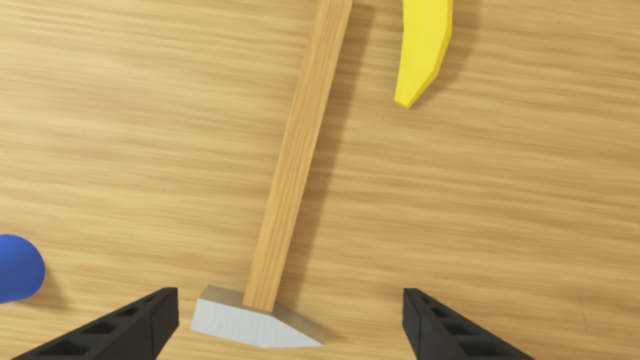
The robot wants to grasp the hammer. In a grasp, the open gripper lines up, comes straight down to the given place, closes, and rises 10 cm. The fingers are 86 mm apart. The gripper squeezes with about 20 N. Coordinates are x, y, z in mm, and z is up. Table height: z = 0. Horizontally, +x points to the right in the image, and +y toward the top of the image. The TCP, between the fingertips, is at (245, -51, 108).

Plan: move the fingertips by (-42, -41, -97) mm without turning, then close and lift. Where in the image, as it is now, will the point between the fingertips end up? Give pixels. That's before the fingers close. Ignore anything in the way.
(238, 297)

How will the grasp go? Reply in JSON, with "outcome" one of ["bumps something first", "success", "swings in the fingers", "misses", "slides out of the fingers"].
{"outcome": "success"}

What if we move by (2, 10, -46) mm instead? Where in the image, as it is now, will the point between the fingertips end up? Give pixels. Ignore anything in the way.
(302, 244)

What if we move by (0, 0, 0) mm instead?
(290, 306)
